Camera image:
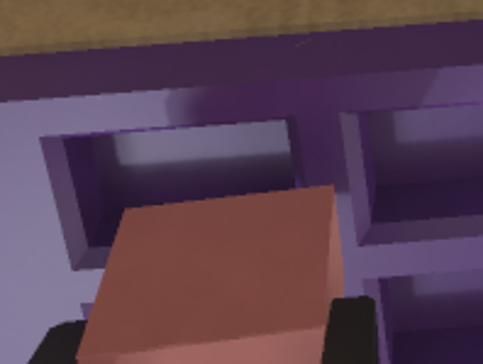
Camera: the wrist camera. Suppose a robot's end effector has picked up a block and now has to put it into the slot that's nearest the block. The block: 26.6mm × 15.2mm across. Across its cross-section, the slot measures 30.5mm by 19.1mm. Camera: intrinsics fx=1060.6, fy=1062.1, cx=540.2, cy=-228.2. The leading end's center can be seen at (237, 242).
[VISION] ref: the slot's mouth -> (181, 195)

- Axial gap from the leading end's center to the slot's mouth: 8 mm
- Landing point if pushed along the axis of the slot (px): (249, 199)
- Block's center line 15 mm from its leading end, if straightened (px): (212, 335)
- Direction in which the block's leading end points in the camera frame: [-0.13, -0.32, 0.94]
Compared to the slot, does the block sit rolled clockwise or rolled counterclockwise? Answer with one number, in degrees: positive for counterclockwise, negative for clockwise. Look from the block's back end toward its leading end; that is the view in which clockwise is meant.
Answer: -1
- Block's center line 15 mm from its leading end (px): (221, 334)
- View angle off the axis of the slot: 42 degrees
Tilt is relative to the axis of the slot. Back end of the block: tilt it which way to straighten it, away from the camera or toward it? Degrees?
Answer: Away from the camera, 2°
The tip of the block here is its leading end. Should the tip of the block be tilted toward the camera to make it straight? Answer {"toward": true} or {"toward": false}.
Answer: {"toward": true}
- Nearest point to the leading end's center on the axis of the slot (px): (166, 237)
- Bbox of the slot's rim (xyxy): [56, 129, 300, 258]
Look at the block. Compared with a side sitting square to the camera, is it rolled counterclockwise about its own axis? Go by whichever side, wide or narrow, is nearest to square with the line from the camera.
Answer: Yes
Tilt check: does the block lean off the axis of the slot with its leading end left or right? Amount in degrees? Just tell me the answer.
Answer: Left, 4 degrees
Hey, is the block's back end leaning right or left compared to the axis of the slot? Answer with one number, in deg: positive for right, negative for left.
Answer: 4
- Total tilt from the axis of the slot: 4 degrees
